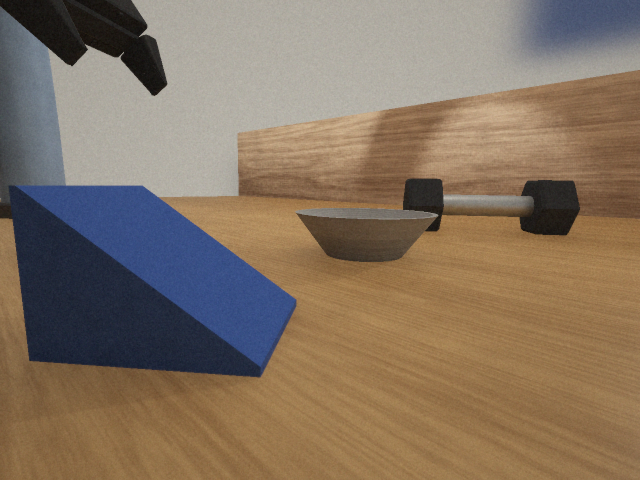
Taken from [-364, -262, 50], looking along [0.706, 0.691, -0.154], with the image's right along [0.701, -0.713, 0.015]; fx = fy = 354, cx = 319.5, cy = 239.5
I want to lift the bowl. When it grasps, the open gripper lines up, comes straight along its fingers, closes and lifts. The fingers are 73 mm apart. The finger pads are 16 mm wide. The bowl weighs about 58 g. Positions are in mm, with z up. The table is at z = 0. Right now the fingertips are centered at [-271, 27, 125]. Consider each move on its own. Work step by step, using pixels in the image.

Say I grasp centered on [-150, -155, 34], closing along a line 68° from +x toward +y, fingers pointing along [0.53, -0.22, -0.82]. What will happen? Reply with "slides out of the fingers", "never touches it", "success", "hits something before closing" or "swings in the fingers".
Open fingertips: [399, 208] and [479, 216]
Their height above the table: 34 mm
Way in: clear.
The fingers overlap it by 1 mm from their tips.
They meet a corner or a slope.
That's too steep for friction to hold.
Answer: slides out of the fingers

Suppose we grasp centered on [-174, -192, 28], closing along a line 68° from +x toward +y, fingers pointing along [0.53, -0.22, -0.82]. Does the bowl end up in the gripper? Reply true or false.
Open fingertips: [431, 223] and [546, 242]
Their height above the table: 28 mm
Way in: a finger hits the bowl at [414, 219].
Answer: false

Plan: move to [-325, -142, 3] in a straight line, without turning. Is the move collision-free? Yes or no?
Path of the gripper's tip: [124, 76] to [141, 327]
Height above the table: 125 mm to 3 mm
After 167 mm, a finger hits the wedge at [66, 229].
Answer: No

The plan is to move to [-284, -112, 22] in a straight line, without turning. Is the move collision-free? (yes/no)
Path of the gripper's tip: [124, 76] to [210, 244]
Height above the table: 125 mm to 22 mm
After 135 mm, a finger hits the wedge at [138, 186].
Answer: no
